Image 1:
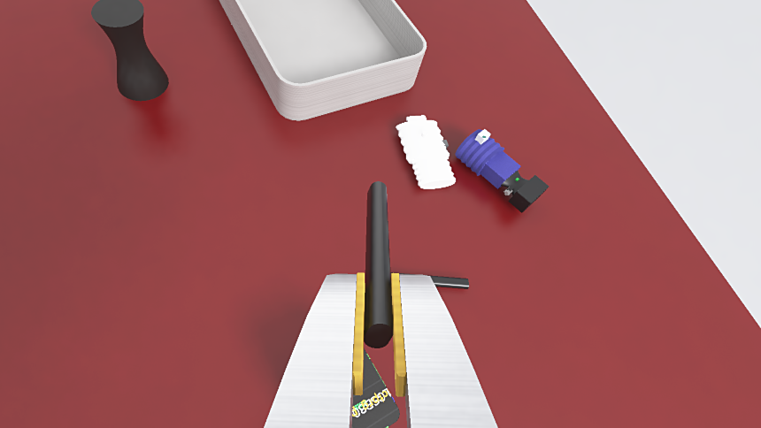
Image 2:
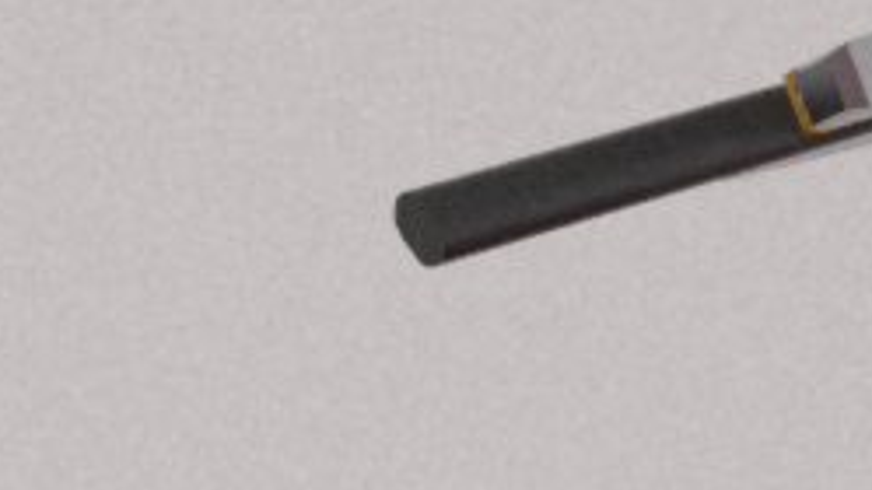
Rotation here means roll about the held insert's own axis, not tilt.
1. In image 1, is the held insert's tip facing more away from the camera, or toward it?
away

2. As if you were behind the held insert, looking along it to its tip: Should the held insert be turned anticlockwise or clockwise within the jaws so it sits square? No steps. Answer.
anticlockwise

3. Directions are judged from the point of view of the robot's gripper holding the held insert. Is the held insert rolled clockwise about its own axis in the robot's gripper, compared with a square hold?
yes

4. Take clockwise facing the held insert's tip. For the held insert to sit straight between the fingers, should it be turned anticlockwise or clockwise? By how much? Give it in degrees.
22 deg clockwise
